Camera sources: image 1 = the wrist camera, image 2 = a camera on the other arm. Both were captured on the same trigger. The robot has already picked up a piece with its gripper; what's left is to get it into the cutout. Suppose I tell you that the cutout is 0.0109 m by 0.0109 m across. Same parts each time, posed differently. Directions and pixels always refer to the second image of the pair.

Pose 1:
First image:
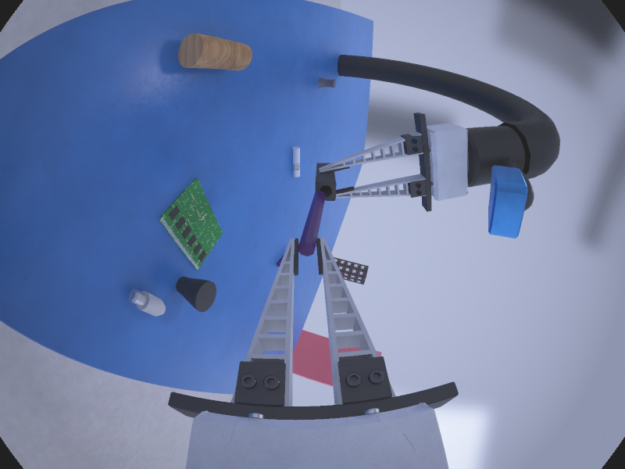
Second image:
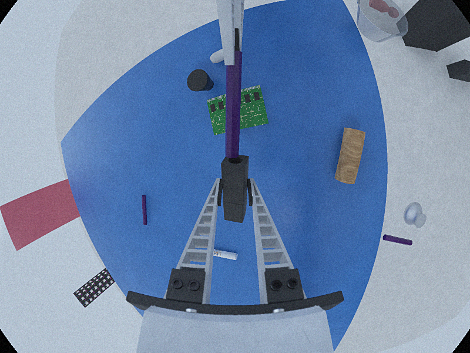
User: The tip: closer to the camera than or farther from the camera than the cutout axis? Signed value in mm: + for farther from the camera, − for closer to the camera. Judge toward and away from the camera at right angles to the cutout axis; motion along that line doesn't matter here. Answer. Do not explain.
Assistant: +6.1
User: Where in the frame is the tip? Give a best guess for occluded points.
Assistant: (231, 155)
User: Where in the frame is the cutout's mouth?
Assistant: (235, 159)

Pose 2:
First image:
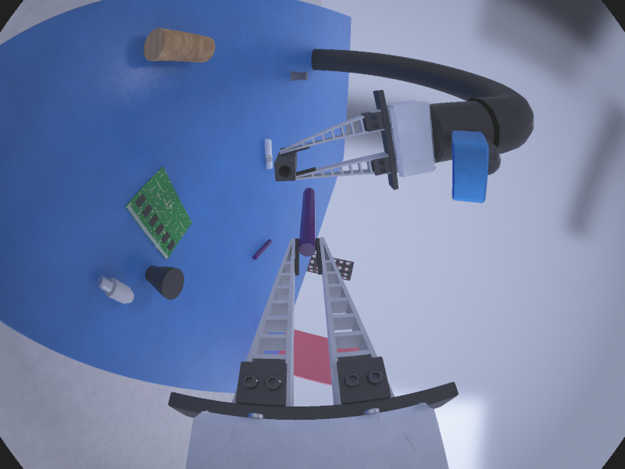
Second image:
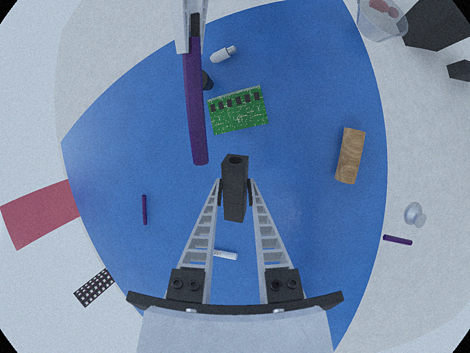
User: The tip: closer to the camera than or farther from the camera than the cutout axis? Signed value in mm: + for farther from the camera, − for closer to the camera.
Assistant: -13.5
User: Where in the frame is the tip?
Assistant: (201, 162)
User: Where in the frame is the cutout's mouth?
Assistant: (235, 159)

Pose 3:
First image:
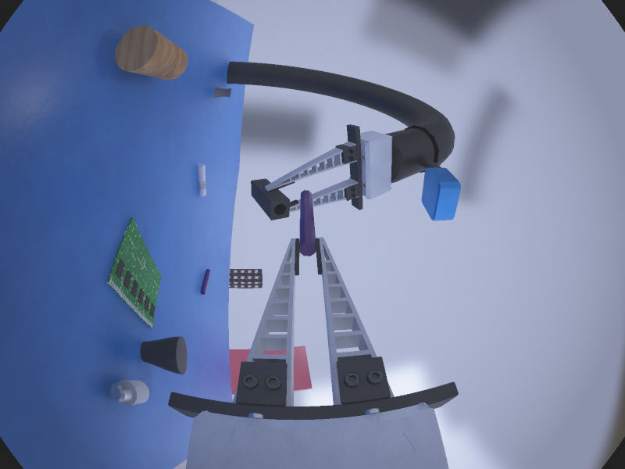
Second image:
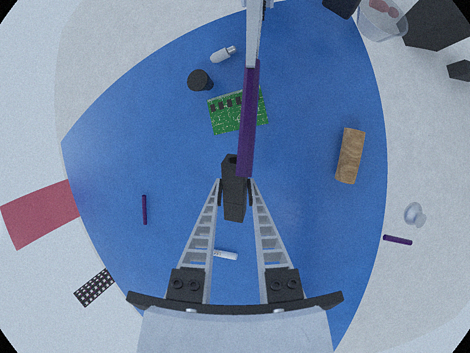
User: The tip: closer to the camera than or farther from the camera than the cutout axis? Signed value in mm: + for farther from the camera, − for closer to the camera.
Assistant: -25.8
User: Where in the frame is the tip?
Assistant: (243, 176)
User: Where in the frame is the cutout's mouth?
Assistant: (235, 159)
